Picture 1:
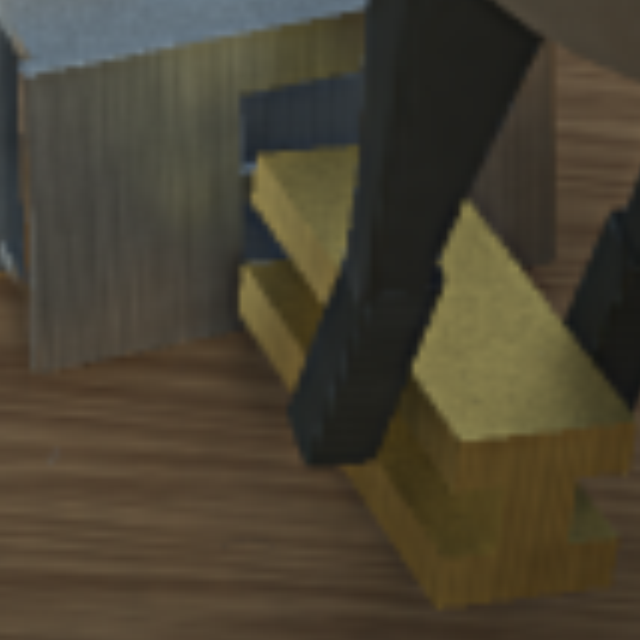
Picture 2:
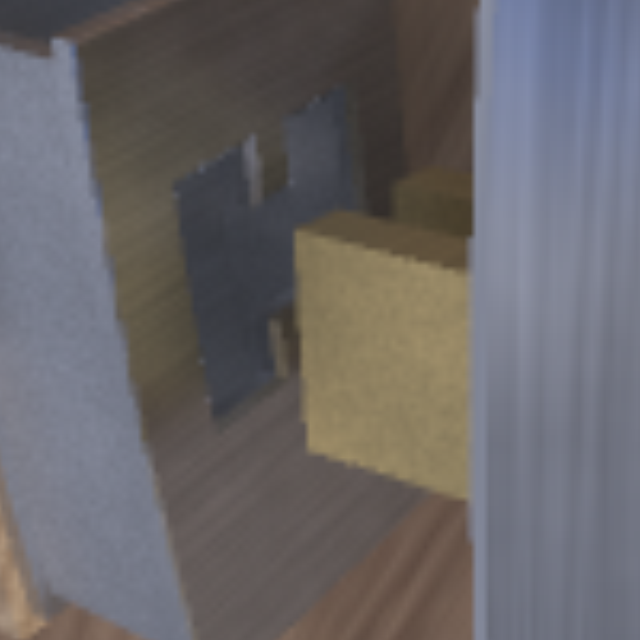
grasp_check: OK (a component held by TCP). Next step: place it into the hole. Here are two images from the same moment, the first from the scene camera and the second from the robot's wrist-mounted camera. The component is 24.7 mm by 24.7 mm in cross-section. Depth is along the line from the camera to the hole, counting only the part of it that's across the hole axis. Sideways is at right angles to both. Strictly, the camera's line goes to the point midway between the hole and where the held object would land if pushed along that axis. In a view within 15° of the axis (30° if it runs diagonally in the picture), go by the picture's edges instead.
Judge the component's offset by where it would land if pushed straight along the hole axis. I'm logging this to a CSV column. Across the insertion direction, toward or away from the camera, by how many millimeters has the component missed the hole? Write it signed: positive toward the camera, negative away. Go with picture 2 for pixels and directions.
-5.4
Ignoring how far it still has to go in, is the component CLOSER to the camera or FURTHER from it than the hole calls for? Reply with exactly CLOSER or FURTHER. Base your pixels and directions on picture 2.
FURTHER
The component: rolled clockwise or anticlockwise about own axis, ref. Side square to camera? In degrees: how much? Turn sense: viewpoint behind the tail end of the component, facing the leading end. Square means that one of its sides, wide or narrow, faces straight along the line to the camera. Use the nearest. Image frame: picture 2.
anticlockwise, 28°
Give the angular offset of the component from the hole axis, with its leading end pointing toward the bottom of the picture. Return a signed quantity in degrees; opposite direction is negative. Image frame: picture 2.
1
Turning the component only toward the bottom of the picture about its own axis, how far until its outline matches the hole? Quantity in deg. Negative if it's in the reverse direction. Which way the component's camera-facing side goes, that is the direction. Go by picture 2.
8
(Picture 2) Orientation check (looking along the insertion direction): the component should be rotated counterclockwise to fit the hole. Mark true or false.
True
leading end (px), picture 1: (329, 225)
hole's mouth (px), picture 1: (340, 168)
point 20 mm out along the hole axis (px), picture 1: (392, 240)
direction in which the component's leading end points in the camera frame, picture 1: [-0.33, -0.36, 0.87]
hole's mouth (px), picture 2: (284, 253)
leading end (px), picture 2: (370, 303)
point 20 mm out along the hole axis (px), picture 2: (433, 297)
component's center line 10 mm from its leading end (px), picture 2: (446, 323)
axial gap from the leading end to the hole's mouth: 9.0 mm
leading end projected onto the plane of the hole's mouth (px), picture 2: (306, 284)
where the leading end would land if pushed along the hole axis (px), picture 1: (306, 192)
